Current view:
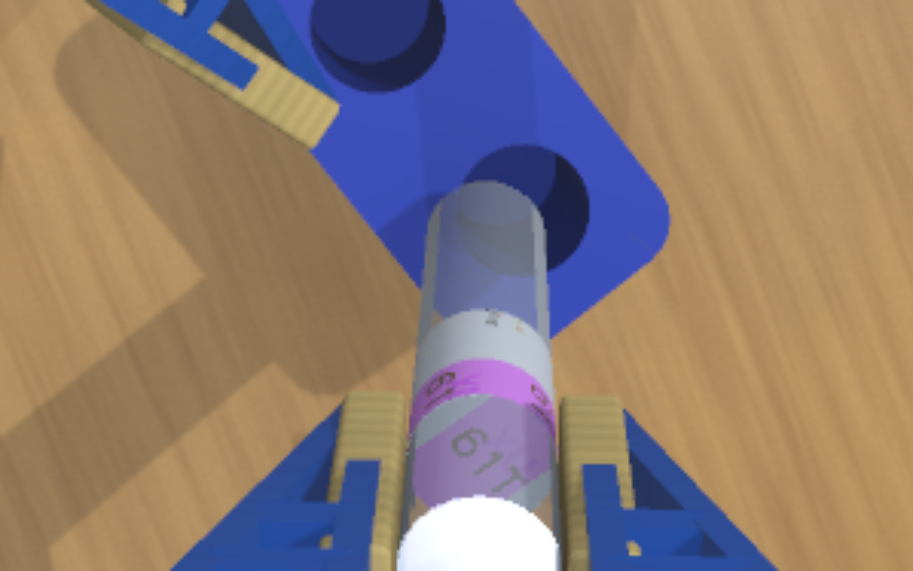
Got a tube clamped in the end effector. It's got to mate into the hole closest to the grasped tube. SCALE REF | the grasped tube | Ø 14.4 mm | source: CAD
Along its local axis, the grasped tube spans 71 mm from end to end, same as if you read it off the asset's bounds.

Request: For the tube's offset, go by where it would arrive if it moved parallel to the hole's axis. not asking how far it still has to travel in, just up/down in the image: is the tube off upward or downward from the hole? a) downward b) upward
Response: a
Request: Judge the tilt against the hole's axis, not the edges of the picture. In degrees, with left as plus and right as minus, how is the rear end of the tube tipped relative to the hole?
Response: +6°
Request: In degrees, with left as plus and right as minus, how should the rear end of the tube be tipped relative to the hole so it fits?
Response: -6°
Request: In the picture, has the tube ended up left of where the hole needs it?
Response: Yes
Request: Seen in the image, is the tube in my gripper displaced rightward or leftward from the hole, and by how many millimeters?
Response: Leftward, 5.1 mm
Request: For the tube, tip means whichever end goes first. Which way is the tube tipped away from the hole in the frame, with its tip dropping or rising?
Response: rising
